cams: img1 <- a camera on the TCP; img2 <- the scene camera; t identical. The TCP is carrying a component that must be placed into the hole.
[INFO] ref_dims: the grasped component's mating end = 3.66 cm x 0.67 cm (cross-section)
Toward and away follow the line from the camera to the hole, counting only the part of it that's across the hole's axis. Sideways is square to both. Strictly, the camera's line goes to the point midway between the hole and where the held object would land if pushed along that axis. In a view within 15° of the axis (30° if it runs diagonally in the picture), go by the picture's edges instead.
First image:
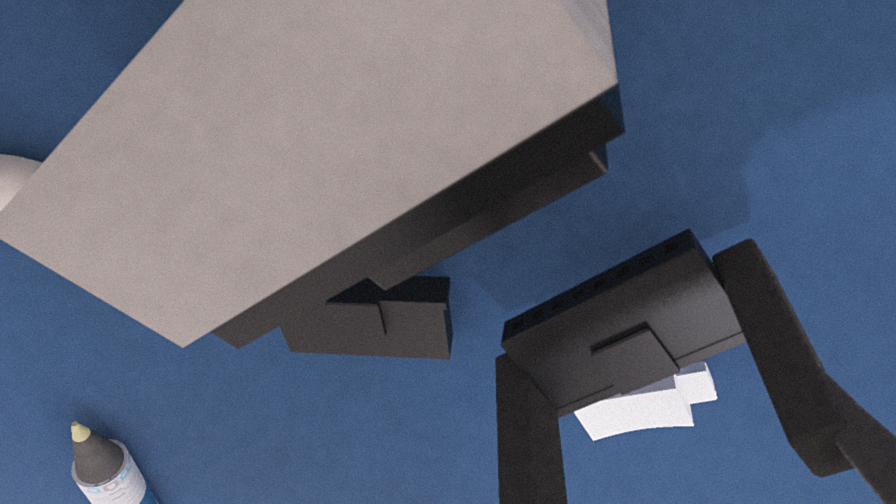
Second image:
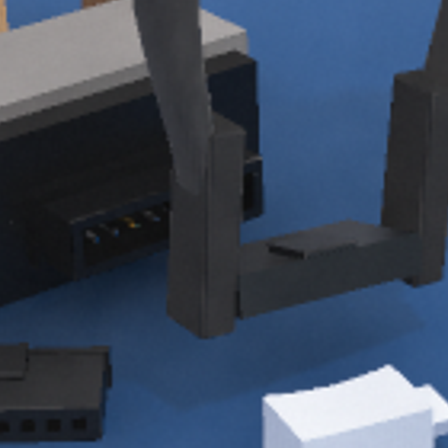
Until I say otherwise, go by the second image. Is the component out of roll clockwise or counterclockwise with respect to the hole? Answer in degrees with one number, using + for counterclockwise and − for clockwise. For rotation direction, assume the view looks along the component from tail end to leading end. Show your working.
Across its leading end, its midline runs from (263, 238) to (266, 277)
Matched to the hole, that would run from (261, 239) to (267, 276)
So it's rolled about 6° clockwise
=> -6
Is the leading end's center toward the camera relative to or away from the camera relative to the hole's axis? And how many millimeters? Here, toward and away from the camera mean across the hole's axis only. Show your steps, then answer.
The second image: leading end at (264, 258), hole at (170, 218)
The first image: leading end at (589, 288), hole at (487, 213)
Let g be the gap along the axis, d the offset away from the second image's camera, and s the offset downward in the second image
s ≈ -2.4 mm
In the second image it looks 17.2 mm out along the axis: 0.66 g + 0.75 d = 17.2
In the first image it looks 21.0 mm out along the axis: 0.88 g - 0.08 d - 0.47 s = 21.0
Solving: g = 22.8 mm, d = 2.8 mm
=> away, 2.8 mm
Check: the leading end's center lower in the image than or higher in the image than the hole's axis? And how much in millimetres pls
higher, 2.4 mm
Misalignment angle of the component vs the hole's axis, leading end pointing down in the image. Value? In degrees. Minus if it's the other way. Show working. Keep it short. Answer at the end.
Leading end at (264, 258)
10 mm back along its center line: (299, 266)
If it were straight, that would be at (300, 278)
The difference has a component of 10.2 px up in the image
At about 5.97 px/mm, that's 10.2 / 5.97 = 1.7 mm
Its tail end leans asin(1.7 / 10) = 10° that way, so its leading end points down in the image
=> 10
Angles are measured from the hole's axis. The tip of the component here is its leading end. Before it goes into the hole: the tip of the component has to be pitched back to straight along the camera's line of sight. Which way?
Toward the lens
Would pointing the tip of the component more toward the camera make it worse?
No
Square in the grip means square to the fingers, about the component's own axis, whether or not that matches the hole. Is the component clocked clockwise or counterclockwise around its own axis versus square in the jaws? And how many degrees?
0°
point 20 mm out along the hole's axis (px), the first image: (561, 286)
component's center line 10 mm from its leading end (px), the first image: (620, 329)
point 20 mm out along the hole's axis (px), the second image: (237, 258)
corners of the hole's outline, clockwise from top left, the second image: (81, 230), (253, 171), (255, 207), (84, 268)
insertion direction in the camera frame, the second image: [-0.61, -0.46, 0.65]
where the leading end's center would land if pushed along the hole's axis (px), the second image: (187, 213)
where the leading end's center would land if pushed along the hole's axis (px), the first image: (506, 202)
